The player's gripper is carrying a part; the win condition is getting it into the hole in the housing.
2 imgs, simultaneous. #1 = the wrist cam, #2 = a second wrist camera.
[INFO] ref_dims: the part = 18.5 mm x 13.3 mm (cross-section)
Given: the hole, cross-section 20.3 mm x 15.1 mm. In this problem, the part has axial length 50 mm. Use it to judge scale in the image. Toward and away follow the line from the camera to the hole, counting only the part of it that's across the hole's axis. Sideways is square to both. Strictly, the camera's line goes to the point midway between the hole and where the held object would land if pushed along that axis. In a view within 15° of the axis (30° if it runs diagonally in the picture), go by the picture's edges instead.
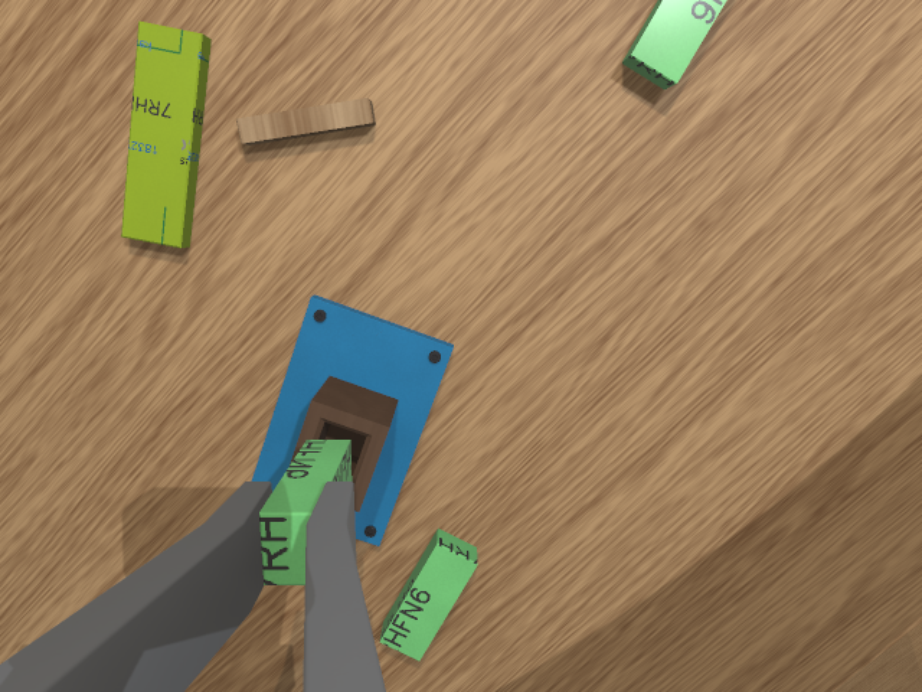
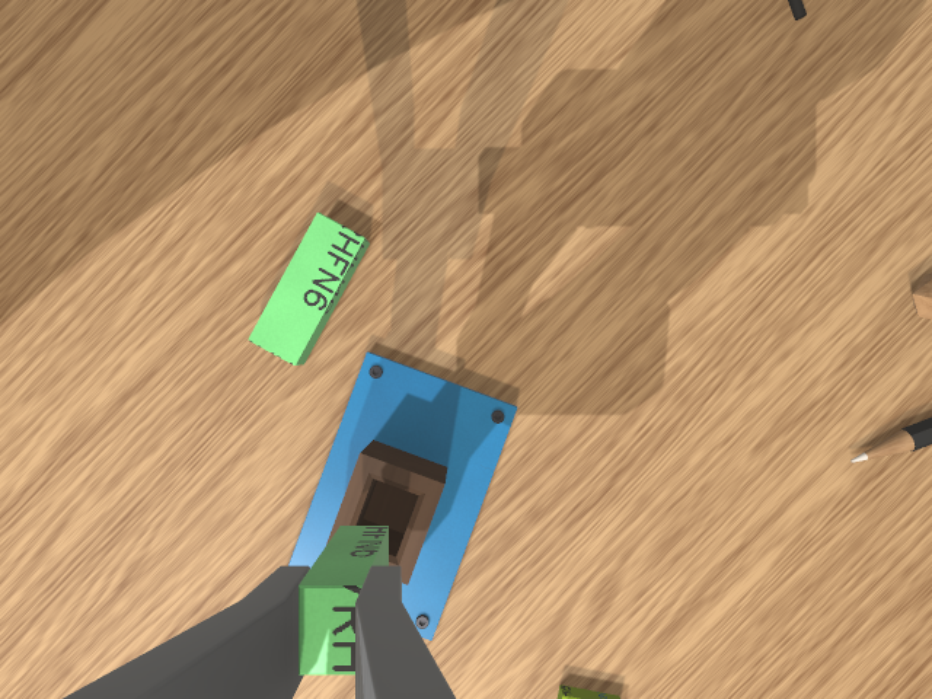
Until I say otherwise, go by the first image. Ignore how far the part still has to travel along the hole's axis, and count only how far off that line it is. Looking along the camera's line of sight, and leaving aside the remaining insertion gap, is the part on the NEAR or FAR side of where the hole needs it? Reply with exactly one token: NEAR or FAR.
NEAR
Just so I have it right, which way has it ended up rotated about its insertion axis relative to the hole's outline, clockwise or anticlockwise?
Anticlockwise
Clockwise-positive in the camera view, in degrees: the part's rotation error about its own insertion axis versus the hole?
-20°
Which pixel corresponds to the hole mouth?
(335, 457)
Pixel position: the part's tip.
(330, 468)
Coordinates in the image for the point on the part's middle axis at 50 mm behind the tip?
(289, 549)
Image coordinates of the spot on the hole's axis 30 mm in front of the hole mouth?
(317, 495)
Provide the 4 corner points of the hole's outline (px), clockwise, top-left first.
(323, 423), (366, 438), (347, 490), (305, 476)
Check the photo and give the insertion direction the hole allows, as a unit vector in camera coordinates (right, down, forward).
[0.00, -0.21, 0.98]
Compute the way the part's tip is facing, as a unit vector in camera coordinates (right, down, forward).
[0.00, -0.20, 0.98]
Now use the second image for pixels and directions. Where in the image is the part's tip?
(365, 558)
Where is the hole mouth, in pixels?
(383, 519)
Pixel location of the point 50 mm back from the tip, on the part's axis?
(330, 630)
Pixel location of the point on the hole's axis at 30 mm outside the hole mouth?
(371, 545)
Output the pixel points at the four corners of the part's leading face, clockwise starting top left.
(342, 526), (387, 526), (387, 590), (342, 590)
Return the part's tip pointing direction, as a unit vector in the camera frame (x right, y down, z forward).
[0.00, -0.01, 1.00]
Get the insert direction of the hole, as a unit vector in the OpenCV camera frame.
[0.00, 0.00, 1.00]
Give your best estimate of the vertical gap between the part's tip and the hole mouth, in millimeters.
22.7 mm
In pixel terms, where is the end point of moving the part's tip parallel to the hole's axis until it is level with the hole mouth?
(375, 537)
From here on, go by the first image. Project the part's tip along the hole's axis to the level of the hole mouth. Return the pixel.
(342, 441)
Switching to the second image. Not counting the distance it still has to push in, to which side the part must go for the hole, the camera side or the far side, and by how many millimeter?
To the camera side, 6.2 mm.
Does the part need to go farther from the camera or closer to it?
Closer to the camera, by 6.2 mm.
